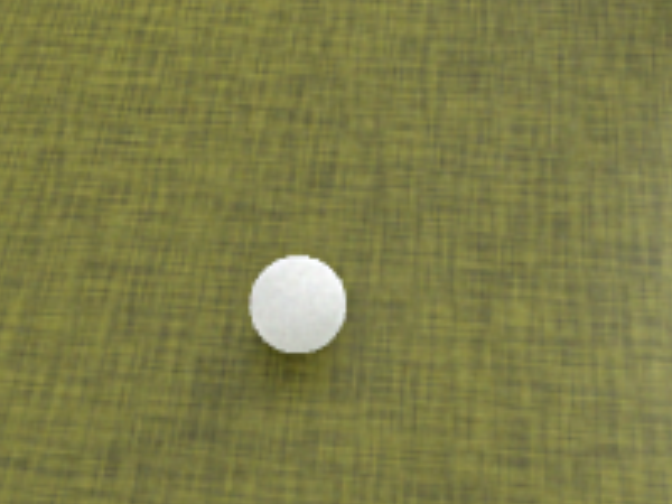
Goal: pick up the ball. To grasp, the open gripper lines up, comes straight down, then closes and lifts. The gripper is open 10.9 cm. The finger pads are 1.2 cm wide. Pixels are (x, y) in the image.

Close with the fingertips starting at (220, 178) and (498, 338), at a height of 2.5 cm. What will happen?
The fingers miss it, and close on air.
